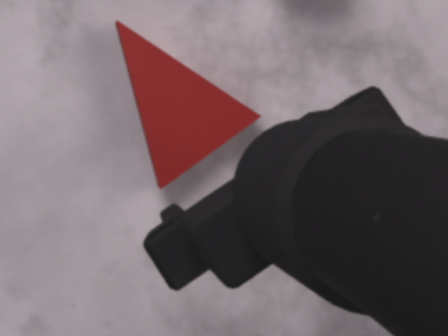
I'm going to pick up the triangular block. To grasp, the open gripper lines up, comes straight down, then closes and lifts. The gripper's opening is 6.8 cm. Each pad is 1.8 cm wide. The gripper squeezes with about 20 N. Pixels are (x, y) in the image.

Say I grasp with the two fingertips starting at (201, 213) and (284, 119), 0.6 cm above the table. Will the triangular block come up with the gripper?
No.
